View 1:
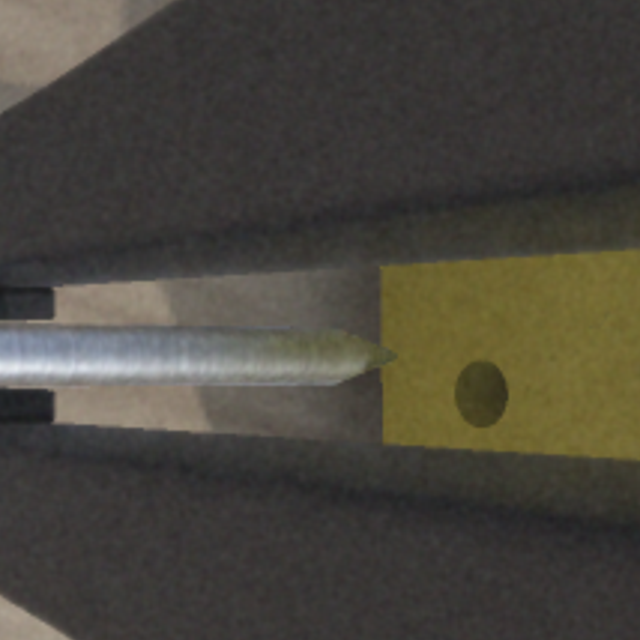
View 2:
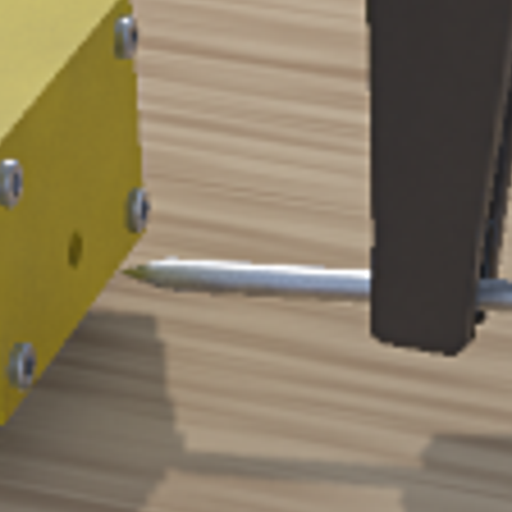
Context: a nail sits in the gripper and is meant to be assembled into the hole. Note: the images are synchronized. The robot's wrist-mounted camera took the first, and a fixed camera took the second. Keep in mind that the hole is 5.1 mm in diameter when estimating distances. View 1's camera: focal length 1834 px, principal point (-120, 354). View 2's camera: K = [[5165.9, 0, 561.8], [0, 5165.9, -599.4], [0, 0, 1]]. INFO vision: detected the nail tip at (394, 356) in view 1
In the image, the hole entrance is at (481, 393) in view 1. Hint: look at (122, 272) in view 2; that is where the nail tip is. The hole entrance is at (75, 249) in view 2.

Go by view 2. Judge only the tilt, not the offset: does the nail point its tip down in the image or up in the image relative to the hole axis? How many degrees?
0 degrees

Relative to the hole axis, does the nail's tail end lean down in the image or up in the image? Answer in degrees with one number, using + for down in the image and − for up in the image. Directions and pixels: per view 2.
0
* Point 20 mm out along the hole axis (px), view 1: (275, 396)
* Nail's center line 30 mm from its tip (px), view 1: (57, 355)
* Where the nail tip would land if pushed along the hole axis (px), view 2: (69, 268)
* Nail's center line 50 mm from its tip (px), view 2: (493, 295)

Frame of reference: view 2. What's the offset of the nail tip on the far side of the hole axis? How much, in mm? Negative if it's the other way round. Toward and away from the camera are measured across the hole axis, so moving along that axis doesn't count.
-1.9

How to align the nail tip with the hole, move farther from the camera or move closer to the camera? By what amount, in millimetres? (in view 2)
Farther, 1.9 mm
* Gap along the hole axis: 7.3 mm
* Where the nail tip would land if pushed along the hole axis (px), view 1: (465, 356)

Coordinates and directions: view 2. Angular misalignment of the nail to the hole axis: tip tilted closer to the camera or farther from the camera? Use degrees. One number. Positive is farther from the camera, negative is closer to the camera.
0
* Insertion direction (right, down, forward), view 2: [-0.97, -0.02, 0.23]

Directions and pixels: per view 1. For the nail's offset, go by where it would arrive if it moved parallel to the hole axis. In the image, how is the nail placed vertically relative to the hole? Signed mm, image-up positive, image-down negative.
+2.8 mm

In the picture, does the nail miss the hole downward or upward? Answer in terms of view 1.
It misses upward in the picture.
